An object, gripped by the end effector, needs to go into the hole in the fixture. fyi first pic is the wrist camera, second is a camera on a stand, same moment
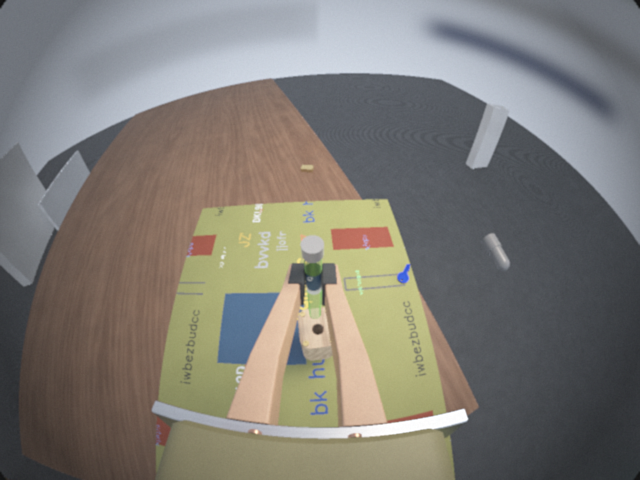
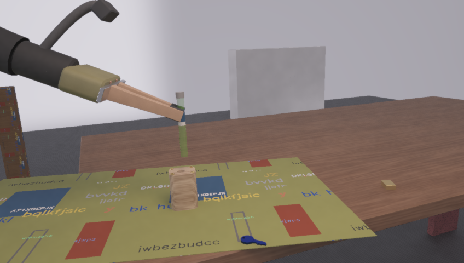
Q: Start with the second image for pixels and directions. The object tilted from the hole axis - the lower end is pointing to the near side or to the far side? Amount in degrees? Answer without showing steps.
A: 0 degrees

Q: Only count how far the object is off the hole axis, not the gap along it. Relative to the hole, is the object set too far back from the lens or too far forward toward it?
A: Too far back from the lens, 1.8 mm.

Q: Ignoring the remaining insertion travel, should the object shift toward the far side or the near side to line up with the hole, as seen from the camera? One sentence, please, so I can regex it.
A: It should shift toward the near side.

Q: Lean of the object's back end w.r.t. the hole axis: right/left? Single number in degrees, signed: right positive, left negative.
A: 0

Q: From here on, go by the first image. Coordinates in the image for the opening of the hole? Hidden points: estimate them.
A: (317, 329)

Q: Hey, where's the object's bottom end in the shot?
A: (315, 314)

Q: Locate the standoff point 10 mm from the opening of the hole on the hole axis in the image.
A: (317, 325)

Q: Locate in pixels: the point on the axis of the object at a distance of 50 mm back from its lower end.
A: (314, 289)

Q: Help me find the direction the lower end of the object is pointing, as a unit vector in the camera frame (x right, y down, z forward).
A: [0.00, 0.64, 0.77]

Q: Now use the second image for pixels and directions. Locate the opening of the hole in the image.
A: (180, 171)

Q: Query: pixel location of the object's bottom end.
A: (184, 156)

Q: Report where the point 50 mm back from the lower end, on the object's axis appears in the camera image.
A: (182, 126)

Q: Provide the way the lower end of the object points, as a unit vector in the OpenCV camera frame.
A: [0.04, 0.97, 0.23]

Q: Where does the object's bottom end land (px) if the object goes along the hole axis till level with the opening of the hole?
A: (185, 170)

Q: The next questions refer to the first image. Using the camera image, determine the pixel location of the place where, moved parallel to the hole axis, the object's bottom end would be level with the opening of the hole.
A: (315, 322)
